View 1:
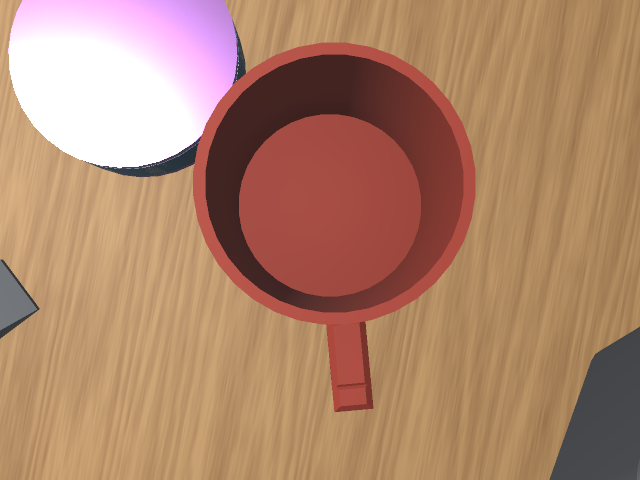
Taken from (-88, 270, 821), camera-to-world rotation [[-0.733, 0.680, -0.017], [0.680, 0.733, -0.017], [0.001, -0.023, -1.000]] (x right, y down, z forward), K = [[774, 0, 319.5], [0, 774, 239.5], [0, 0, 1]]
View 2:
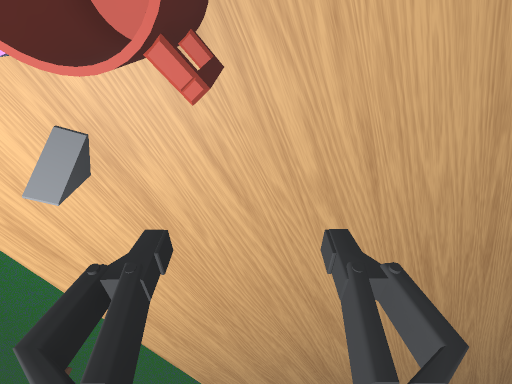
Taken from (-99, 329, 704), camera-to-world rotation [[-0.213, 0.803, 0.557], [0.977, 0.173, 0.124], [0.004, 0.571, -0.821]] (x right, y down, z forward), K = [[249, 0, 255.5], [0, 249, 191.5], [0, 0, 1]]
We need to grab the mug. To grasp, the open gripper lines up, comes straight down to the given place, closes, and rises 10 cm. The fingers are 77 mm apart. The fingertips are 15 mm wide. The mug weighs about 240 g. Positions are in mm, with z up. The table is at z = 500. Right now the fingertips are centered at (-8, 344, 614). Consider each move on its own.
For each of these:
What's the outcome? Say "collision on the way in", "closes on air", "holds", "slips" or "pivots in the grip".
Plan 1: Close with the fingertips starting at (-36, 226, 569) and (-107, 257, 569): holds
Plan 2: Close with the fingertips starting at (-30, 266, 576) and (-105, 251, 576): holds
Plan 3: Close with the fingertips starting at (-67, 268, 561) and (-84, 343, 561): collision on the way in
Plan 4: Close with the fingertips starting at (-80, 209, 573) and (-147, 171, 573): closes on air
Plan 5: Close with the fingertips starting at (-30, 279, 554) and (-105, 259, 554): holds
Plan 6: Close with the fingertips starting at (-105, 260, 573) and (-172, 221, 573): holds
